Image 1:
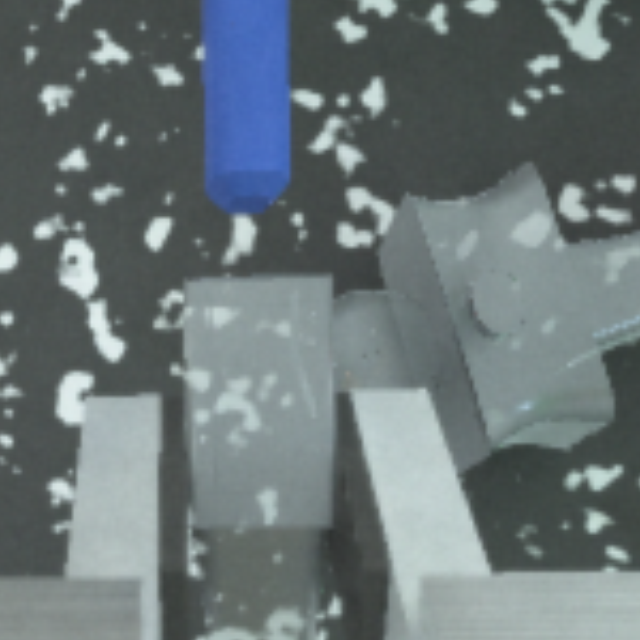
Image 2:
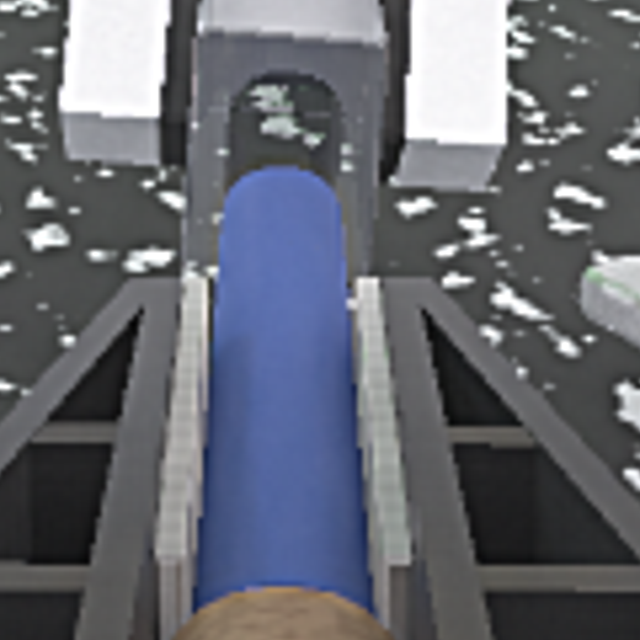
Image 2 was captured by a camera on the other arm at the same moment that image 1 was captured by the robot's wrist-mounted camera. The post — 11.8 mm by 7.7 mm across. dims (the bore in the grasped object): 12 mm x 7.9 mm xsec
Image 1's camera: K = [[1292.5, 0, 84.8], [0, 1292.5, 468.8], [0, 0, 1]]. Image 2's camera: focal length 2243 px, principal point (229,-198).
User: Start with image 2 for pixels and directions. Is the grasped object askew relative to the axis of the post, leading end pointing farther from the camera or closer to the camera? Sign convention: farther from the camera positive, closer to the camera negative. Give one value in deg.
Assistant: 0.0

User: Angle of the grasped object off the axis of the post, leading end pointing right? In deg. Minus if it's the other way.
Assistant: 0.0

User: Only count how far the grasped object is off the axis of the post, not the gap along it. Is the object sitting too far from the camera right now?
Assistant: No

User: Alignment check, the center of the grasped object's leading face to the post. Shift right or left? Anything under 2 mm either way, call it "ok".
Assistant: ok

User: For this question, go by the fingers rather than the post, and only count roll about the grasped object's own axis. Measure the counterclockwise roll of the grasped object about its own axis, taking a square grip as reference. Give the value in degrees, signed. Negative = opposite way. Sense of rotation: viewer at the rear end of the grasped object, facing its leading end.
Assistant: 0.0

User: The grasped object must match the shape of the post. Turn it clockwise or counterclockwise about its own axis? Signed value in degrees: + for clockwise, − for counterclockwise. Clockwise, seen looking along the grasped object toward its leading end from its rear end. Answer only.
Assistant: 4.8
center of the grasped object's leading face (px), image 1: (252,292)
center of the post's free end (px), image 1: (248,205)
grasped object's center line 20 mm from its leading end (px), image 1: (257,502)
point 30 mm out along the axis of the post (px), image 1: (254,511)
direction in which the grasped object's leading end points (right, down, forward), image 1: [-0.02, -1.00, 0.04]
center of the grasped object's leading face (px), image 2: (283,156)
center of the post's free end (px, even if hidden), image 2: (281,246)
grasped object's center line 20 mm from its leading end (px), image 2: (282,77)
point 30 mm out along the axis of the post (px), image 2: (281,113)
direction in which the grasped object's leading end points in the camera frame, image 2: [-0.02, 0.15, -0.99]
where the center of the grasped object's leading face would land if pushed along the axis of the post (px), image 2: (283,199)
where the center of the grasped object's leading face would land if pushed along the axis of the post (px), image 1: (250,197)

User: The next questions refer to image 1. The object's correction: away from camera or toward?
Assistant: Away from the camera.

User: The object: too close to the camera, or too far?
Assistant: Too close

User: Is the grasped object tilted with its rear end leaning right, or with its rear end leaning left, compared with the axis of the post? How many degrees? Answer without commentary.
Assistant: 0.0°
